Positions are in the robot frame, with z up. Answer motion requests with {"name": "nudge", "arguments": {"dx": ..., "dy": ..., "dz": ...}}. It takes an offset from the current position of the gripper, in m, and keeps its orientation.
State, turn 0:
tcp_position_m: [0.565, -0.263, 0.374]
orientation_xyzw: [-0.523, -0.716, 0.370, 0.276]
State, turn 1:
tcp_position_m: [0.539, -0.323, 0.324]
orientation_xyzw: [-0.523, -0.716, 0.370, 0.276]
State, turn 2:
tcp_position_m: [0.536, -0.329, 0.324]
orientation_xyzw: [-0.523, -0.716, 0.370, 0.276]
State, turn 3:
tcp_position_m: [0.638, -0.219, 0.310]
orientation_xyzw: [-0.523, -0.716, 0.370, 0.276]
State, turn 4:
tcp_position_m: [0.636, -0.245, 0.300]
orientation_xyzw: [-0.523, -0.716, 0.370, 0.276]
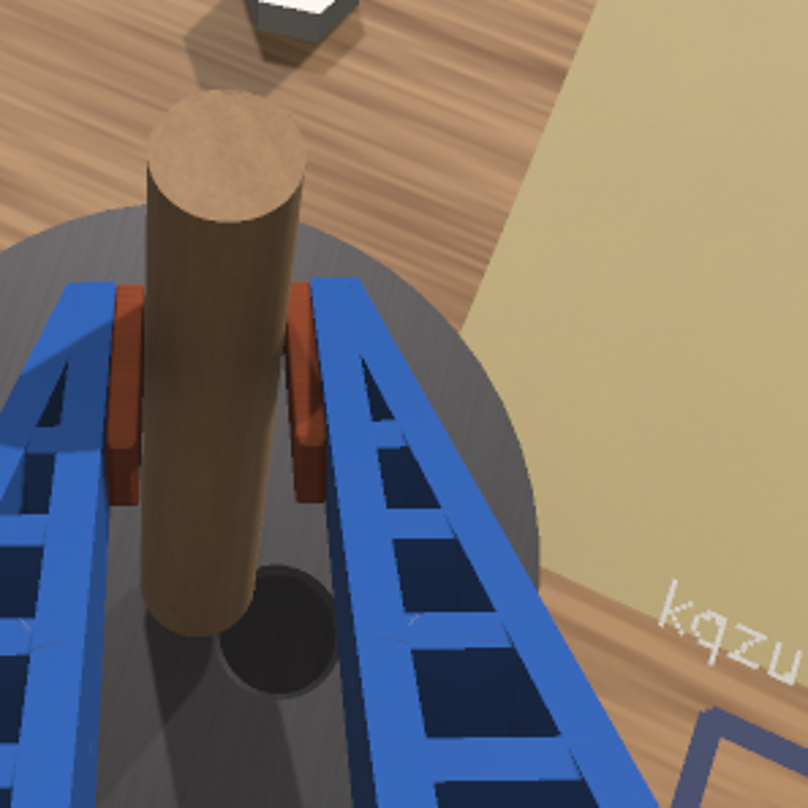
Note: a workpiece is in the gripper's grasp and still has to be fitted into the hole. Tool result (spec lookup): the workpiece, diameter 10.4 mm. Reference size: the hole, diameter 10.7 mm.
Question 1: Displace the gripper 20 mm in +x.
{"name": "nudge", "arguments": {"dx": 0.020, "dy": 0.000, "dz": 0.000}}
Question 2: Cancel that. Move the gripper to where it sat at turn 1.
{"name": "nudge", "arguments": {"dx": -0.097, "dy": -0.078, "dz": 0.024}}
